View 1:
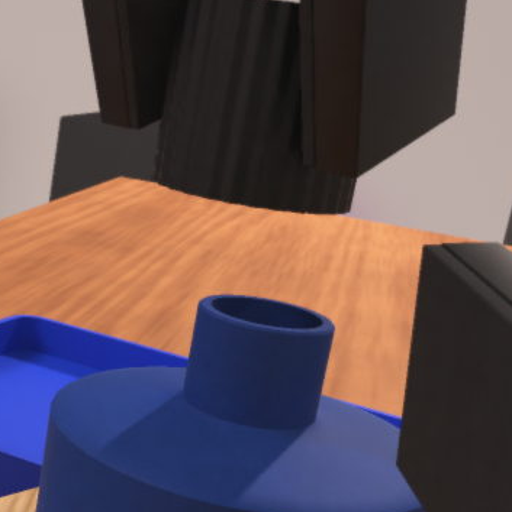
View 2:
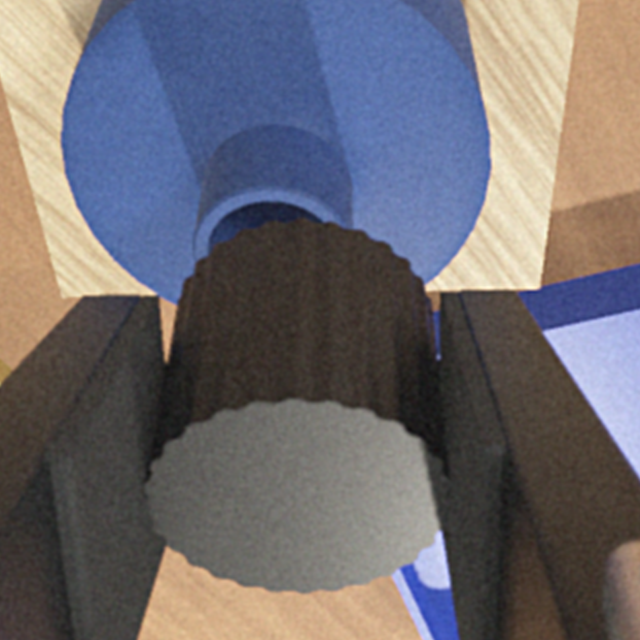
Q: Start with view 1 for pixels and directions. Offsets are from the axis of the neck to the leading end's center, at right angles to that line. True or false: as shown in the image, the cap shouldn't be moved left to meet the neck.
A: True
